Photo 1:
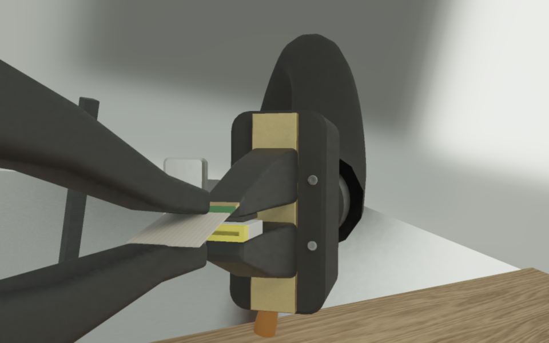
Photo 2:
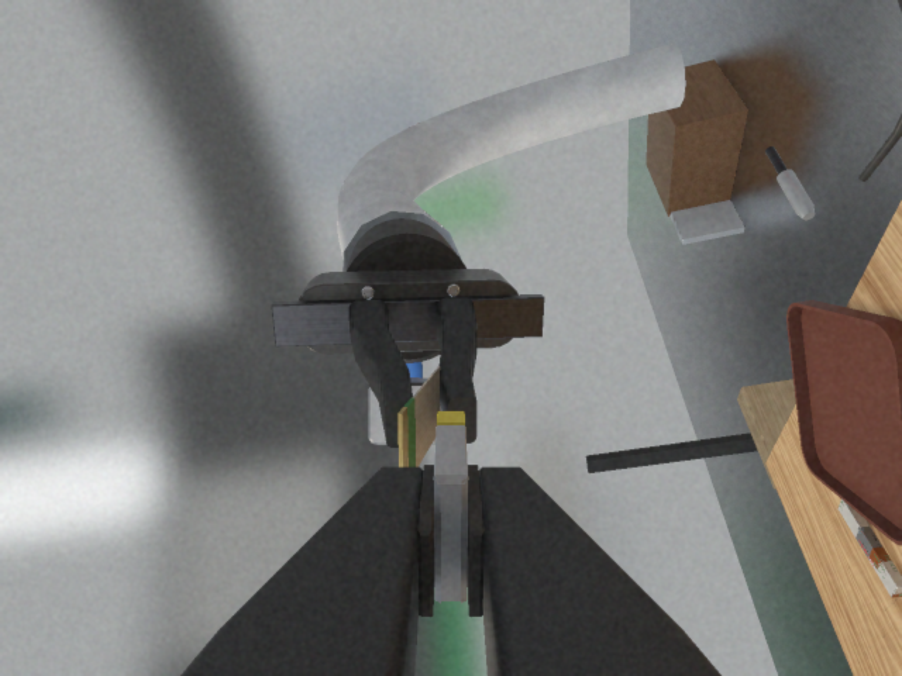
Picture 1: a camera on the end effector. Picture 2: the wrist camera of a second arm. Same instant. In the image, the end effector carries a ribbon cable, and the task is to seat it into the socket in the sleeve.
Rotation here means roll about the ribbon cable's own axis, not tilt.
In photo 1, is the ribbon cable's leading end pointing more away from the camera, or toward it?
Away

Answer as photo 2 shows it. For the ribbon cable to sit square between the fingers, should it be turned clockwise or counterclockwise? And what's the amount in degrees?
1° counterclockwise

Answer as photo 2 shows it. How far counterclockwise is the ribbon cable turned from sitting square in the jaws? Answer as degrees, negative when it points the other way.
-1
